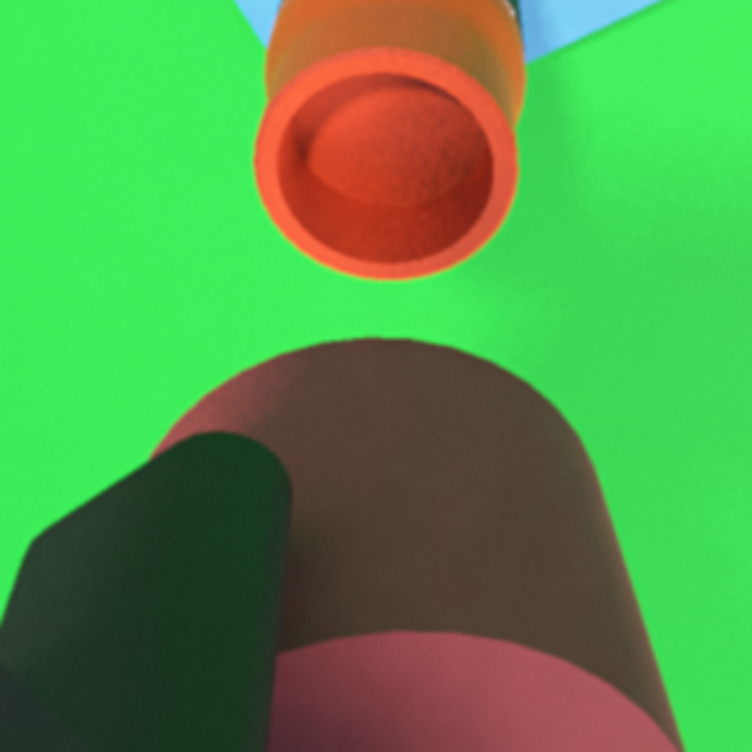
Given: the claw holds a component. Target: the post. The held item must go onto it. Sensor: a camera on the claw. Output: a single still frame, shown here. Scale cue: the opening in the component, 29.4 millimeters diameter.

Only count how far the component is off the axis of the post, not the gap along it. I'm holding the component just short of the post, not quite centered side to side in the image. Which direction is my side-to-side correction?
Leftward.
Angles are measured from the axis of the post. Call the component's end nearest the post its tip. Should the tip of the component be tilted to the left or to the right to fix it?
The tip should be tilted to the right.
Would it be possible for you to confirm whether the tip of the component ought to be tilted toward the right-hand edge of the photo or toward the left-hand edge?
It ought to be tilted toward the right-hand edge.
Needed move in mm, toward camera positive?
3.6 mm
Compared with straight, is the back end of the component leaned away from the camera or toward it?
Toward the camera
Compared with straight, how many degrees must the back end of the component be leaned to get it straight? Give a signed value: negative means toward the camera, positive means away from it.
+4°
